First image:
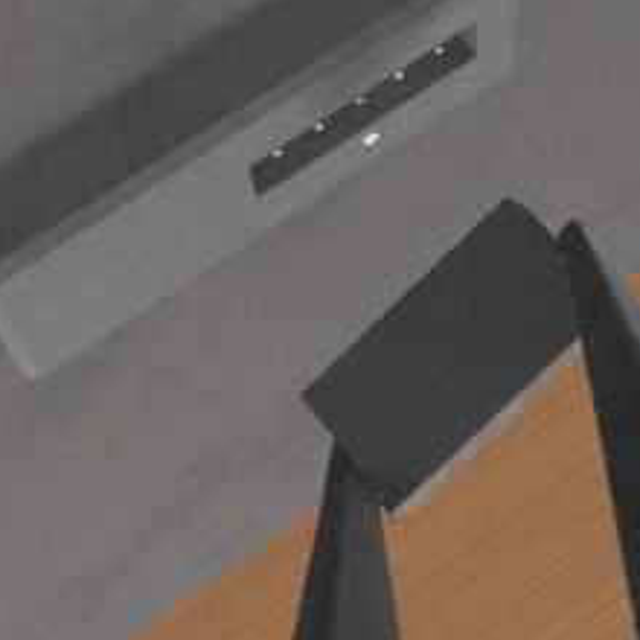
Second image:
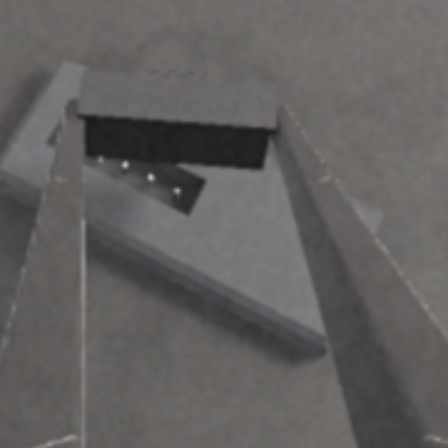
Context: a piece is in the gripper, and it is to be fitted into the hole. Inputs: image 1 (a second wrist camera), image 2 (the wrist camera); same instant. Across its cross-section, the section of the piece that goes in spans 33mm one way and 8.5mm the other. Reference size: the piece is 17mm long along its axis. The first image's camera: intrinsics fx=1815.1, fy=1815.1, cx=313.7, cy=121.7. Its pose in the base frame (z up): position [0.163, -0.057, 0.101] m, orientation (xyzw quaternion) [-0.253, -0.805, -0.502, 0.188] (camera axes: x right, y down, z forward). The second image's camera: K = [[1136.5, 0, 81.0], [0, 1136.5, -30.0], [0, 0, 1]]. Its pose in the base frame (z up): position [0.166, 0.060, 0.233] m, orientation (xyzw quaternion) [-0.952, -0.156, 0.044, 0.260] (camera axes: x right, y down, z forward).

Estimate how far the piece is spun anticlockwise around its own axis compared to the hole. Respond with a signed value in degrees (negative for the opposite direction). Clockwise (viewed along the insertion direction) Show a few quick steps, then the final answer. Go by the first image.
Across its leading end, its midline runs from x=311, y=396 to x=515, y=199
Matched to the hole, that would run from x=300, y=387 to x=520, y=213
So it's rolled about 22° anticlockwise
Final answer: 22
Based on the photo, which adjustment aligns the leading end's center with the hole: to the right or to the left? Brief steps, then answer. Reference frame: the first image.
Leading end at x=412, y=299, hole at x=366, y=110
Gap along the axis ≈ 23.8 mm
Pushed straight in, it lands at x=297, y=150
Its miss has a component of 78.8 px to the left
Scale that way ≈ 8.24 px/mm
Offset = 78.8 / 8.24 = 9.6 mm
Final answer: right
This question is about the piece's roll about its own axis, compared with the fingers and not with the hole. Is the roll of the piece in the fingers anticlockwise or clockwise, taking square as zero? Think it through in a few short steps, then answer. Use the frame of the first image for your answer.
Across its leading end, its midline runs from x=311, y=396 to x=515, y=199
Square in the fingers, that would run from x=316, y=395 to x=511, y=198
So it's rolled about 6° clockwise
Final answer: clockwise
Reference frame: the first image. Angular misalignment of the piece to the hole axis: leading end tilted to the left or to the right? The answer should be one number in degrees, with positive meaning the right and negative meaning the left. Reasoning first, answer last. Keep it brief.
Leading end at x=412, y=299
10 mm back along its center line: x=469, y=363
If it were straight, that would be at x=463, y=366
The difference has a component of 5.5 px to the right
At about 8.86 px/mm, that's 5.5 / 8.86 = 0.6 mm
Its rear end leans asin(0.6 / 10) = 3° that way, so its leading end points to the left
Final answer: -3
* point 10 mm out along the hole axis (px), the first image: x=413, y=169
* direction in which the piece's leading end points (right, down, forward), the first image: [-0.63, -0.70, 0.34]
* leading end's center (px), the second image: x=174, y=144
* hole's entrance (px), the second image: x=125, y=161
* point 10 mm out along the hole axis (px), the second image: x=127, y=143
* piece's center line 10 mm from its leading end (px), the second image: x=176, y=118
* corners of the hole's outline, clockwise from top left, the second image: x=65, y=109, x=207, y=180, x=188, y=216, x=45, y=144
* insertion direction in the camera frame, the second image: [0.00, 0.51, 0.86]
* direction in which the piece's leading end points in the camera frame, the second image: [0.04, 0.59, 0.80]
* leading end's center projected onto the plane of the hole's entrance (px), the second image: x=166, y=187
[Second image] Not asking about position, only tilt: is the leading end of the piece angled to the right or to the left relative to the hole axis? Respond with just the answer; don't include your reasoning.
right
